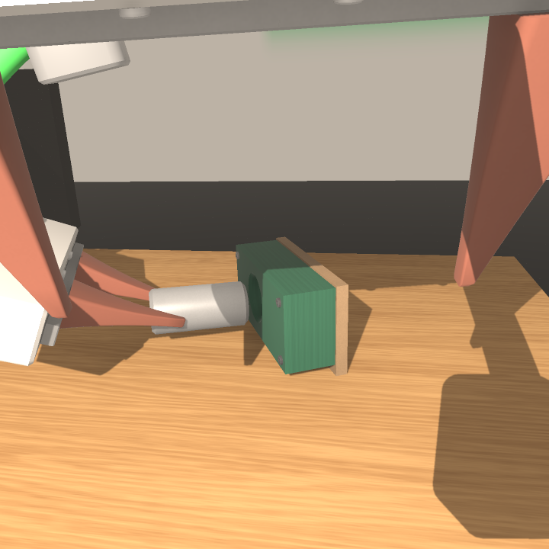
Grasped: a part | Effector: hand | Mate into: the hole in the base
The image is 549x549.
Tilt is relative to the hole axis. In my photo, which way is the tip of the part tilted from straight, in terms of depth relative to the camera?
Toward the camera

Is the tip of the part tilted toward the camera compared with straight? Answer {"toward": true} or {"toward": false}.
{"toward": true}

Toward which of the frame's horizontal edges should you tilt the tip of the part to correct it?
Toward the top edge

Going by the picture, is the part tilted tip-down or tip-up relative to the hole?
tip-down

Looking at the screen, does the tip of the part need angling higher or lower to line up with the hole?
Higher

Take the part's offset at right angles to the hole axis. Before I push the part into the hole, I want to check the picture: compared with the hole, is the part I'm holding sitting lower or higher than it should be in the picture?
lower
